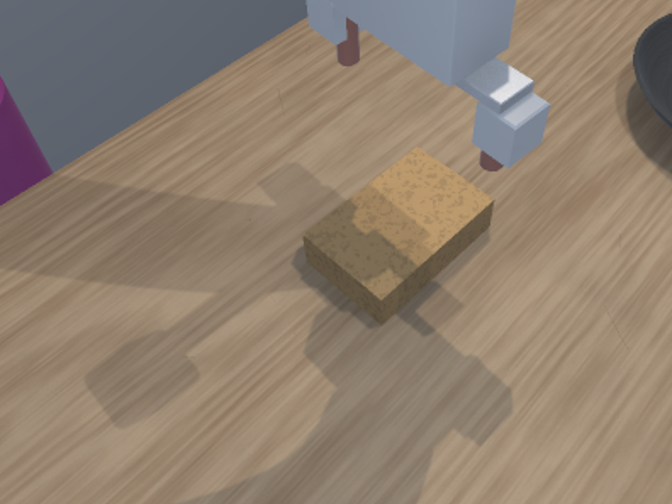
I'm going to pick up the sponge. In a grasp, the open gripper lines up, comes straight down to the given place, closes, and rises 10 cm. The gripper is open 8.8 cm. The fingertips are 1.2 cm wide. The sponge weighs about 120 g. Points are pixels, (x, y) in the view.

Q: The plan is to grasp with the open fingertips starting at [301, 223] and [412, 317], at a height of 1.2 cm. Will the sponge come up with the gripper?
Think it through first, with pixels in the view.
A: Way in: clear.
The fingers overlap it by 1.4 cm from their tips.
Width at the pads: 6.0 cm
Once gripped, the pads press on it head-on.
Weight: about 120 g
Center of mass: [400, 230], 3.6 cm horizontally from the middle of where it's gripped
The pads can hold that.
Answer: Yes.
